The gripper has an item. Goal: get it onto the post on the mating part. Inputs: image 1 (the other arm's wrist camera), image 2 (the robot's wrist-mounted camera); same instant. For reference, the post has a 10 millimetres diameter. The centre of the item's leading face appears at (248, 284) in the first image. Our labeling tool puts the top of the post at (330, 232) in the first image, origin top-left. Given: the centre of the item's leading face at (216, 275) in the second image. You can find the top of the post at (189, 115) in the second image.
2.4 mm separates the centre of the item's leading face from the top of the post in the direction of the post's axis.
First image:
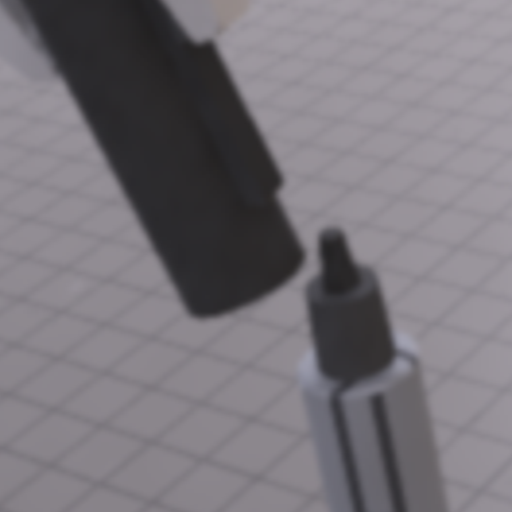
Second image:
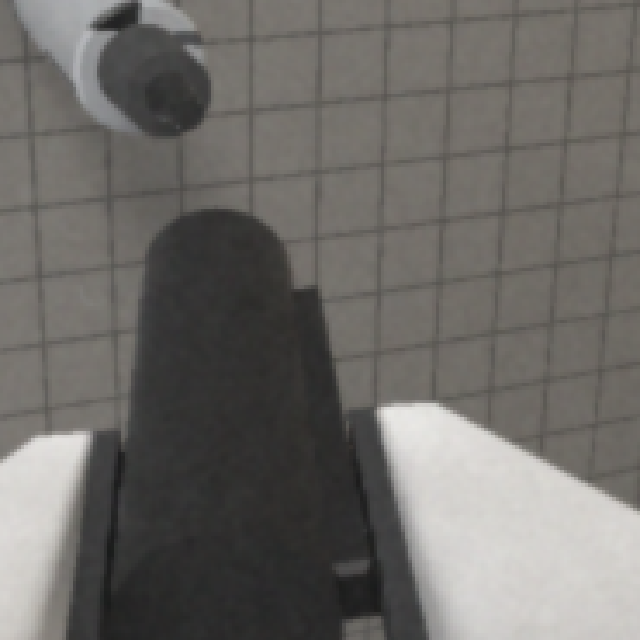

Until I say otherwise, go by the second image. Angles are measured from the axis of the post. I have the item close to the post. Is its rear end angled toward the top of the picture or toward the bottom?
Bottom
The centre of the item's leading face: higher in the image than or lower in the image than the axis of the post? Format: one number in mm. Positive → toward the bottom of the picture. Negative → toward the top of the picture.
16
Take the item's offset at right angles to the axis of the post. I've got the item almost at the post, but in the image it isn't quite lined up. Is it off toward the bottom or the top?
bottom
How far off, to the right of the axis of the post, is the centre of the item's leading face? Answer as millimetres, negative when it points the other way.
2
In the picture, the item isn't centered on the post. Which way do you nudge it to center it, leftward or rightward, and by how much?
Leftward, 2 mm
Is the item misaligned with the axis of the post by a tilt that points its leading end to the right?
yes
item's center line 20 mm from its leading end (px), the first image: (165, 126)
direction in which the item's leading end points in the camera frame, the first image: [0.39, 0.88, 0.29]
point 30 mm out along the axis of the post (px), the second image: (309, 233)
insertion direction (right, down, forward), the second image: [-0.29, -0.28, 0.91]
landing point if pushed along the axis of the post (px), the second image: (209, 265)
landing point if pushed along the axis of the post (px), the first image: (252, 303)
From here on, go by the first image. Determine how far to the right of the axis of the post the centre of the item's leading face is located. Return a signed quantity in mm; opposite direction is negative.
-10
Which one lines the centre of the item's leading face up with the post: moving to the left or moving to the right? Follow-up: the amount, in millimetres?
10 mm right
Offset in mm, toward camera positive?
12 mm
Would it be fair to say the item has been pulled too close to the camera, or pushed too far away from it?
pulled
